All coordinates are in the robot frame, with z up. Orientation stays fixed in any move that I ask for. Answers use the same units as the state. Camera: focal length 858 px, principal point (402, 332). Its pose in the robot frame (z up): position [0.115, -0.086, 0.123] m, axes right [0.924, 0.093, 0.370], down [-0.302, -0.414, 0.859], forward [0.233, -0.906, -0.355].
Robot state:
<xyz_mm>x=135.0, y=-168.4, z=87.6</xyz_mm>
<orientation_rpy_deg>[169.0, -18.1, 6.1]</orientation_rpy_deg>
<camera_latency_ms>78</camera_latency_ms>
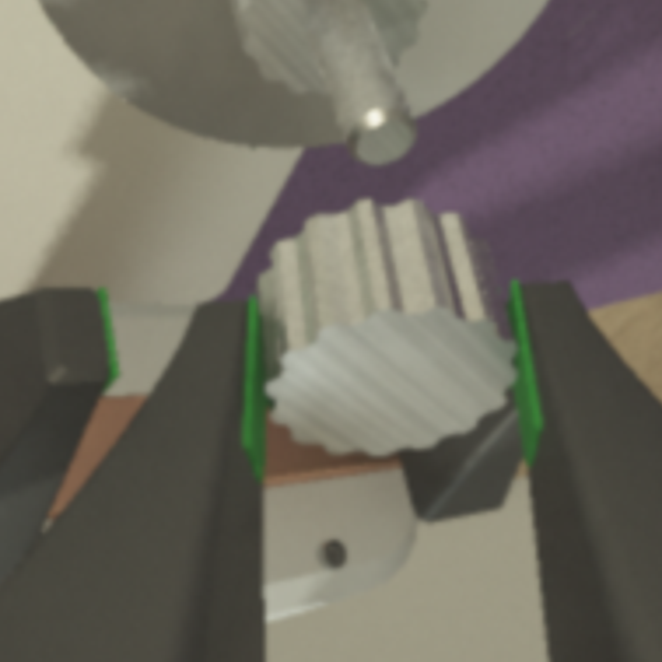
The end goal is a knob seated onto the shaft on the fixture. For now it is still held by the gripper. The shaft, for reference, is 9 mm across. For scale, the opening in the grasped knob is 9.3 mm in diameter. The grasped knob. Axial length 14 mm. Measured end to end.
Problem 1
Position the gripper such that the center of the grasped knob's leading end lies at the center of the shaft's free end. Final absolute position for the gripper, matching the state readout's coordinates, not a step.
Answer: x=143.0, y=-168.6, z=69.6

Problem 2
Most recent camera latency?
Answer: 78 ms
